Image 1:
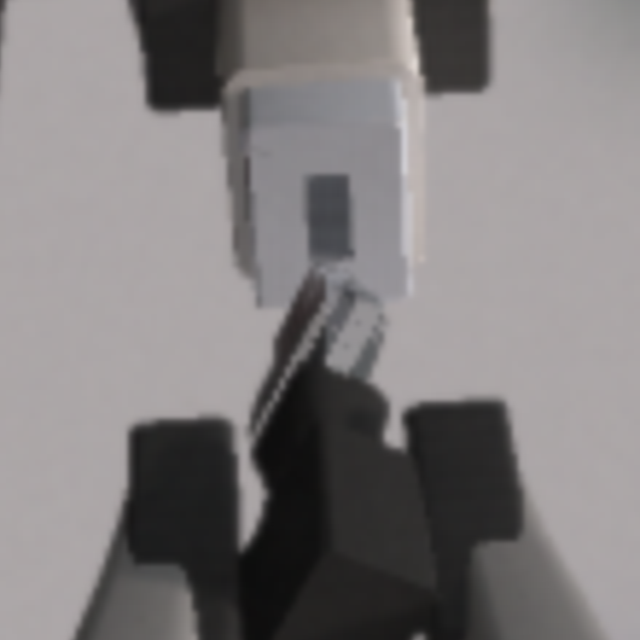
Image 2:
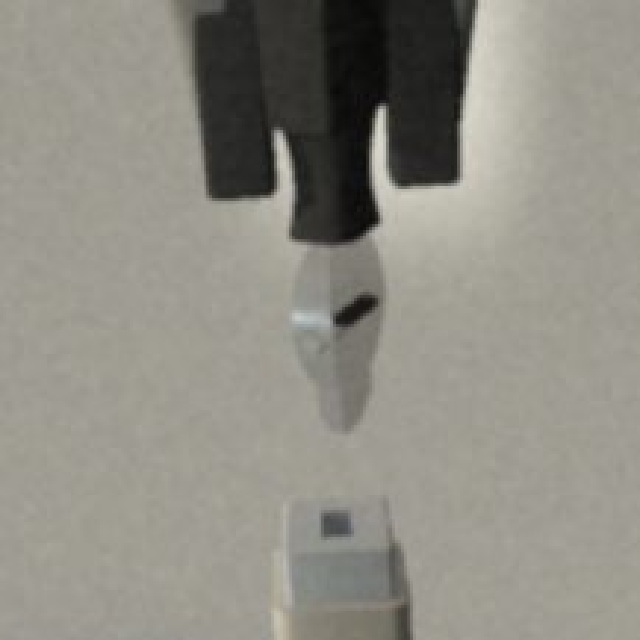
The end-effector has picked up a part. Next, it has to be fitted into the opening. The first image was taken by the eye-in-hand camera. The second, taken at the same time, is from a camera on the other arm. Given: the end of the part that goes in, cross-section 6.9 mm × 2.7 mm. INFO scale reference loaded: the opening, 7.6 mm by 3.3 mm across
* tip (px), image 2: (347, 427)
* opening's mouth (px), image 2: (336, 523)
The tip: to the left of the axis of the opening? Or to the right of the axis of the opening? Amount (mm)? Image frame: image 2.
right, 1.7 mm
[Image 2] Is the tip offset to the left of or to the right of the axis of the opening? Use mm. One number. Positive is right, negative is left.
1.7
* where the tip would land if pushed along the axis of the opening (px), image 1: (304, 200)
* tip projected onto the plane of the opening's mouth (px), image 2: (352, 528)
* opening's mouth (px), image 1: (329, 218)
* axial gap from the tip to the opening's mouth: 11.3 mm
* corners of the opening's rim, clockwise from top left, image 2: (321, 511), (350, 509), (353, 535), (322, 537)
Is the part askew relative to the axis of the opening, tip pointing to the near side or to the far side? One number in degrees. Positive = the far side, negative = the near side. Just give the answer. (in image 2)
7.7
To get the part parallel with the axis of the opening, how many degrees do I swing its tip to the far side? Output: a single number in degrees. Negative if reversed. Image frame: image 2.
-7.7
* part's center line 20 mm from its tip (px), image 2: (335, 233)
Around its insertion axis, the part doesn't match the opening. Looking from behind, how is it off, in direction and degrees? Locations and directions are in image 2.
Clockwise by 29.0°
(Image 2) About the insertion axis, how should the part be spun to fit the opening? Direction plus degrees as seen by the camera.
CCW 29.0°
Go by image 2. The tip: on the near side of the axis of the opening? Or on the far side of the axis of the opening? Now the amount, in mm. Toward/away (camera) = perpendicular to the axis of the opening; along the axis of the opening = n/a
near side, 1.7 mm
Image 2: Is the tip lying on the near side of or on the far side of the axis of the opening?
near side
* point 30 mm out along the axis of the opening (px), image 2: (317, 238)
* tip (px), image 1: (310, 287)
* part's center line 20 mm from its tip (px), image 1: (319, 431)
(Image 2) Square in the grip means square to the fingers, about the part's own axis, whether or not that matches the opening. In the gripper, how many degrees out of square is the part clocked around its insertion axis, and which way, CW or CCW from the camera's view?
29.0° CW
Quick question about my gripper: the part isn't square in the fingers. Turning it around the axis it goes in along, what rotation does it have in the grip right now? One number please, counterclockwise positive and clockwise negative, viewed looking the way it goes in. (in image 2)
-29.0°
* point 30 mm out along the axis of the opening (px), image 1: (349, 472)
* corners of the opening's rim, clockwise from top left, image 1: (303, 176), (349, 173), (353, 259), (309, 262)
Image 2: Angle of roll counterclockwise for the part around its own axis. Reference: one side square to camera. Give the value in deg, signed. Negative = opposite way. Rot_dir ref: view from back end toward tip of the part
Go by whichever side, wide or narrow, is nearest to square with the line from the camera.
-28.2
